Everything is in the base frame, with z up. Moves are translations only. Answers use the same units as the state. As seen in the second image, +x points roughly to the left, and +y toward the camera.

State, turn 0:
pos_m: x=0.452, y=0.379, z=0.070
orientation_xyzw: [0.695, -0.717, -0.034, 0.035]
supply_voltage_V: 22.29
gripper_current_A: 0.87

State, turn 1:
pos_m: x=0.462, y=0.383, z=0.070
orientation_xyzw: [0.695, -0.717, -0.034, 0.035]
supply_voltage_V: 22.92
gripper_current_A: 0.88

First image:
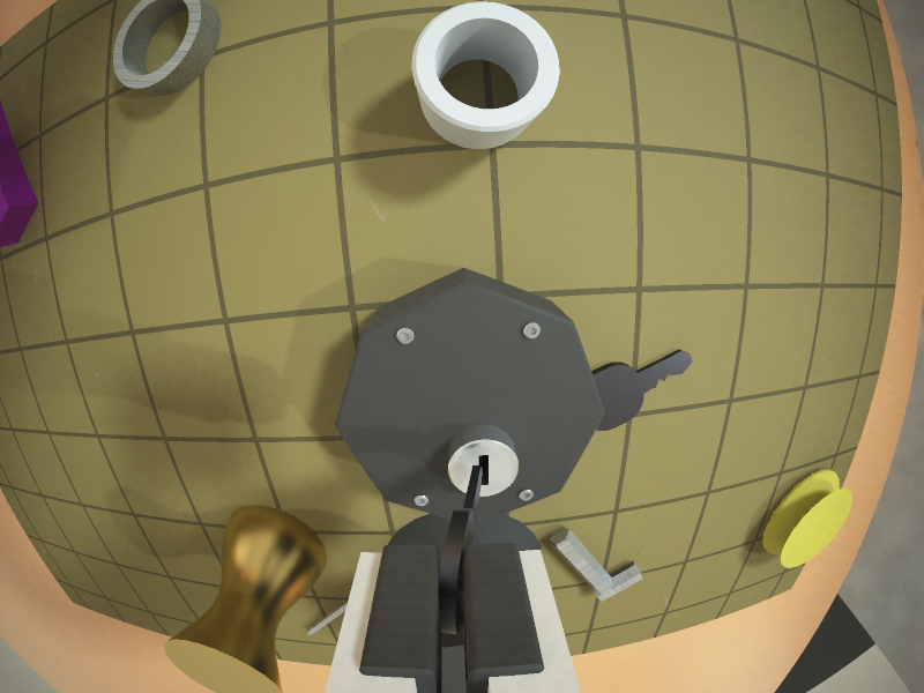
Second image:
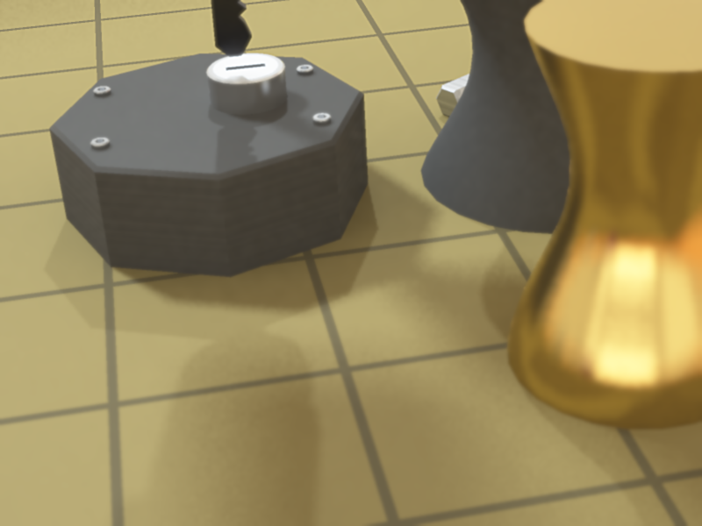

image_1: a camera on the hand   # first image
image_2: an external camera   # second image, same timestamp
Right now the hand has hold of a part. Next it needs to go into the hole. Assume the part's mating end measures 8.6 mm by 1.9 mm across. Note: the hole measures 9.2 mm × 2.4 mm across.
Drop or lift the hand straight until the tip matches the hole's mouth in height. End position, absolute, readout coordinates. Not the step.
x=0.462, y=0.383, z=0.066
